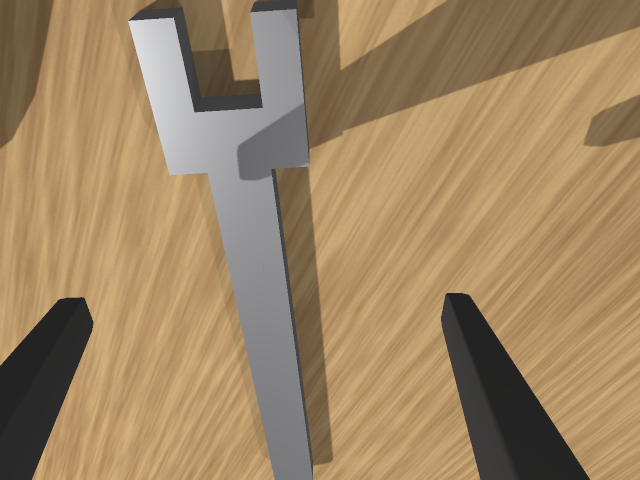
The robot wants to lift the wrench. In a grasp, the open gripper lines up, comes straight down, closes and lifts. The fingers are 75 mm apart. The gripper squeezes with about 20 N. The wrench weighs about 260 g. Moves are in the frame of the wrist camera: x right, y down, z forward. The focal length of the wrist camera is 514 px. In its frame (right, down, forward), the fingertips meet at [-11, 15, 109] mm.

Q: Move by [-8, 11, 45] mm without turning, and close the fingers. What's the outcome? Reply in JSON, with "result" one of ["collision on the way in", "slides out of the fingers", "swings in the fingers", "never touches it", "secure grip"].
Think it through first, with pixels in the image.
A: Open fingertips: [129, 325] and [380, 322]
Their height above the table: 15 mm
Way in: clear.
Between the pads: nothing. They close 6 mm short of it.
Answer: {"result": "never touches it"}
